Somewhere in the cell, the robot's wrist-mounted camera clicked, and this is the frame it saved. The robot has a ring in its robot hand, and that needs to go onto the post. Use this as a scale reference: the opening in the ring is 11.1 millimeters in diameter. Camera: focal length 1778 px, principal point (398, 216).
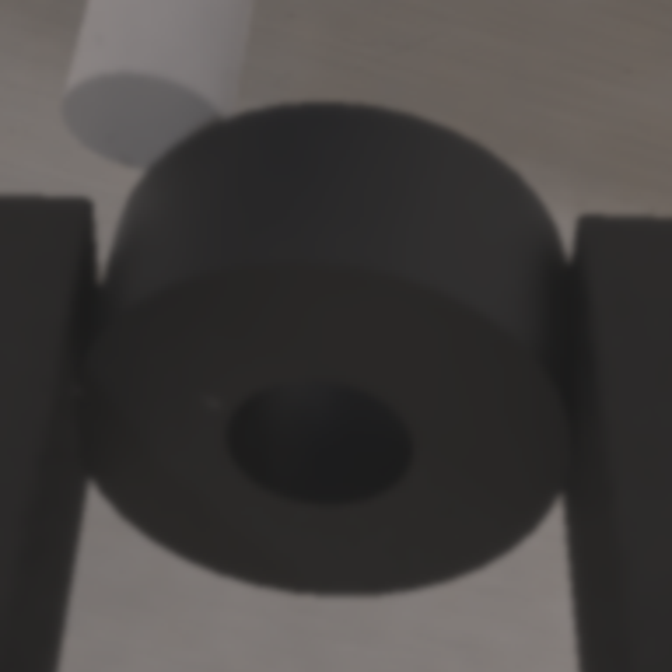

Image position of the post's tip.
(144, 123)
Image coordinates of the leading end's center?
(341, 278)
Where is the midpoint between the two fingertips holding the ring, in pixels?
(333, 298)
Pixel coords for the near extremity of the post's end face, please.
(149, 74)
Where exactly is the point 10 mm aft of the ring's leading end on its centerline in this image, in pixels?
(326, 392)
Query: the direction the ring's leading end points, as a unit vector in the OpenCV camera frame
[0.07, -0.66, 0.75]
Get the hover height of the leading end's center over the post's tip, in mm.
5.4
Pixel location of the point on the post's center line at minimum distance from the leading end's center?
(129, 195)
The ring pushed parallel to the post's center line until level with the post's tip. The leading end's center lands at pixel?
(350, 208)
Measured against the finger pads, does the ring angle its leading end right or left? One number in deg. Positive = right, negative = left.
4
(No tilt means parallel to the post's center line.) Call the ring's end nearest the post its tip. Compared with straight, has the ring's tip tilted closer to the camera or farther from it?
Farther from the camera.
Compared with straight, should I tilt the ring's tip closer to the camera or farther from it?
Closer to the camera.
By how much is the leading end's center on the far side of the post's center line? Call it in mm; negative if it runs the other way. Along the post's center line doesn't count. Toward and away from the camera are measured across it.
5.5
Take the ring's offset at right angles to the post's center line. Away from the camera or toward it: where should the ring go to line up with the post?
Toward it
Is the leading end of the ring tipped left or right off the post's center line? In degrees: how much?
1 degree right
